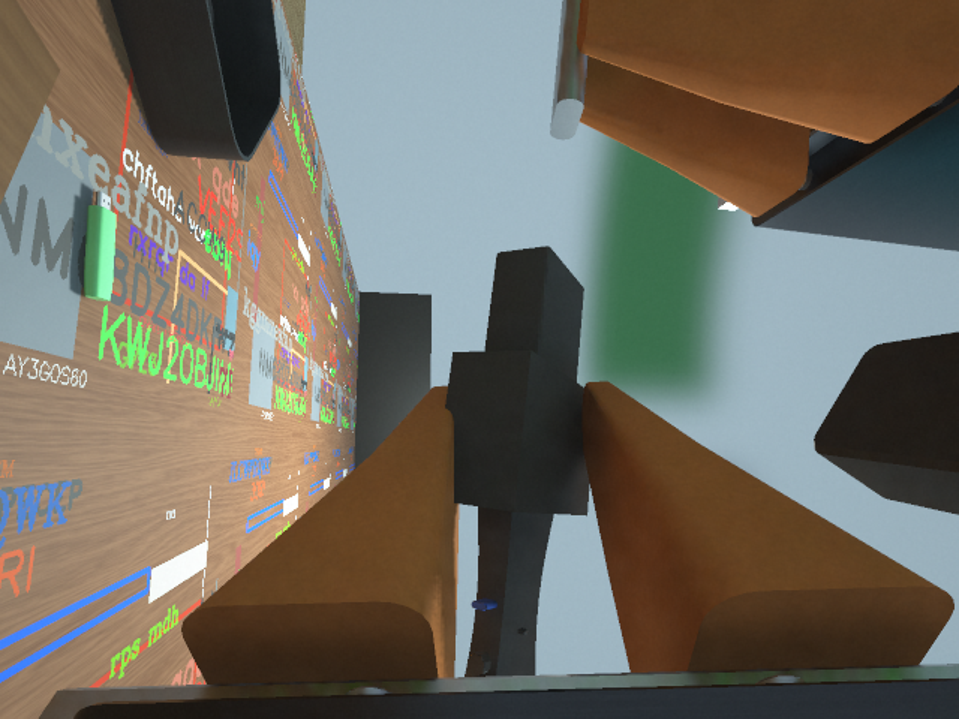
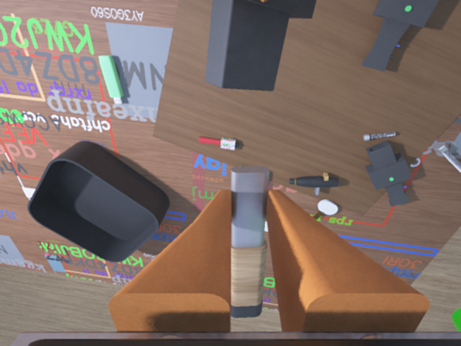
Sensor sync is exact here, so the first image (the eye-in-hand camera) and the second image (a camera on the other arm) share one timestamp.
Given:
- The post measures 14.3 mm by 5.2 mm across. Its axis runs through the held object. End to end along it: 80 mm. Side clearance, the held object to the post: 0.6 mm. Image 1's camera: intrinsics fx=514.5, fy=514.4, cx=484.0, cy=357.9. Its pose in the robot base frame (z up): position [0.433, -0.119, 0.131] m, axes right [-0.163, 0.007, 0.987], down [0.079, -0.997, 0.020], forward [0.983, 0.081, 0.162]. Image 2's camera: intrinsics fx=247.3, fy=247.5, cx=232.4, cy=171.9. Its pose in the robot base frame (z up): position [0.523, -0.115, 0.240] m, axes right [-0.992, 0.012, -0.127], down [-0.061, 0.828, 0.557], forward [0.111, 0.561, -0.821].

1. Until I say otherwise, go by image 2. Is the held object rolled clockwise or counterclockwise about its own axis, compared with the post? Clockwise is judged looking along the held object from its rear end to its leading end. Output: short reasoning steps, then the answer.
Across its leading end, its midline runs from x=212, y=84 to x=264, y=88
Matched to the post, that would run from x=208, y=81 to x=270, y=91
So it's rolled about 29° counterclockwise
Final answer: Counterclockwise

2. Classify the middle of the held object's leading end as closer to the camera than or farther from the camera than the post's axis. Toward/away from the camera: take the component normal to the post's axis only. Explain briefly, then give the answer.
Image 2: leading end at x=239, y=86, post at x=250, y=169
Image 1: leading end at x=542, y=271, post at x=566, y=120
Let g be the gap along the axis, d the offset away from image 2's camera, and s the offset to the right in image 2
s ≈ -4.4 mm
In image 2 it looks 26.5 mm out along the axis: 0.88 g + 0.47 d + 0.01 s = 26.5
In image 1 it looks -1.9 mm across the axis (right is positive): -0.98 d + 0.2 s = -1.9
Solving: g = 29.6 mm, d = 1.0 mm
Final answer: Farther

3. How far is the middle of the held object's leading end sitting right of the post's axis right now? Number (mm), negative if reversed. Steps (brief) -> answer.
Leading end at x=239, y=86, post at x=250, y=169
Gap along the axis ≈ 29.5 mm
Pushed straight on, it lands at x=238, y=167
Its miss has a component of 11.7 px left
Scale that way ≈ 2.66 px/mm
Offset = 11.7 / 2.66 = 4.4 mm
Final answer: -4.4

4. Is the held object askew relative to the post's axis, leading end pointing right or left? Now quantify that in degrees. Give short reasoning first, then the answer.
Leading end at x=239, y=86
20 mm back along its center line: x=251, y=13
If it were straight, that would be at x=240, y=12
The difference has a component of 10.3 px right
At about 3.53 px/mm, that's 10.3 / 3.53 = 2.9 mm
Its rear end leans asin(2.9 / 20) = 8° that way, so its leading end points left
Final answer: 8° left

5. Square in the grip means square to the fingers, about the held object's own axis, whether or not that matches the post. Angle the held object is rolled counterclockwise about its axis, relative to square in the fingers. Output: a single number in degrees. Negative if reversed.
28
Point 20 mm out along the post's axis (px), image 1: x=557, y=218
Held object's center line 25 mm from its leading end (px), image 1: x=530, y=393
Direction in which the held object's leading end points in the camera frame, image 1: [0.12, -0.96, 0.24]
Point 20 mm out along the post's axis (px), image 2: x=252, y=116
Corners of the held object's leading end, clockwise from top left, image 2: x=203, y=81, x=254, y=84, x=274, y=91, x=221, y=88
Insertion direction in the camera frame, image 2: [0.00, 0.88, 0.48]
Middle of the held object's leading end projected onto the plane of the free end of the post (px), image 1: x=555, y=131
